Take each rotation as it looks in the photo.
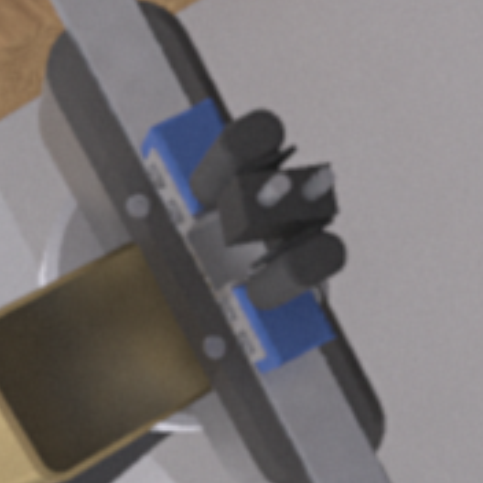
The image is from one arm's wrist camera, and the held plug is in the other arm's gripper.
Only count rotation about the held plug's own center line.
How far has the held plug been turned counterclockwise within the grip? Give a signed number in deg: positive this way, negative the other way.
-18
